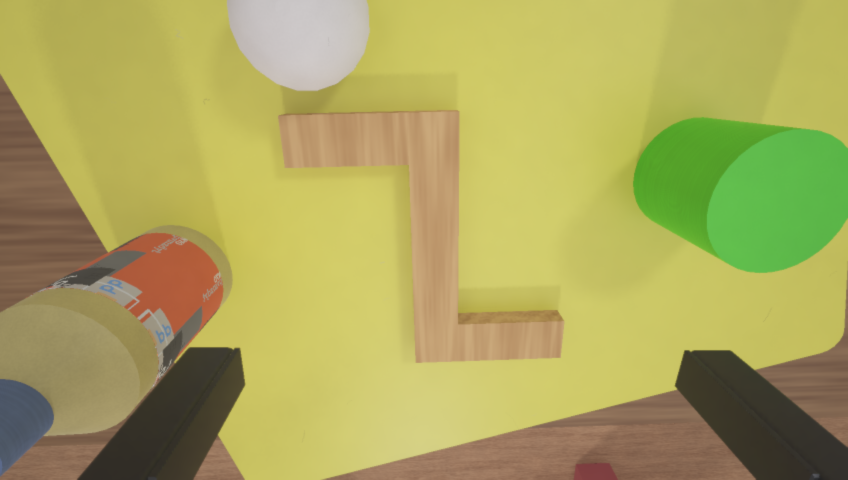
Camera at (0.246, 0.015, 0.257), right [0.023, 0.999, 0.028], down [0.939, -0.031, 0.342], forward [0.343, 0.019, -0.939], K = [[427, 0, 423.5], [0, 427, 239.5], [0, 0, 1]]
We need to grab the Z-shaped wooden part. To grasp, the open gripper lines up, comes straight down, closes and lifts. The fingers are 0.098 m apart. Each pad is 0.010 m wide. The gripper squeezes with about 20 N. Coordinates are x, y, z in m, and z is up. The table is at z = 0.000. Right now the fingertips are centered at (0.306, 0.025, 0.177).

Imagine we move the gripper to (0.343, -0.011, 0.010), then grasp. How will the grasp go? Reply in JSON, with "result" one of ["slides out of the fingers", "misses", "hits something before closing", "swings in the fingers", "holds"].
{"result": "hits something before closing"}
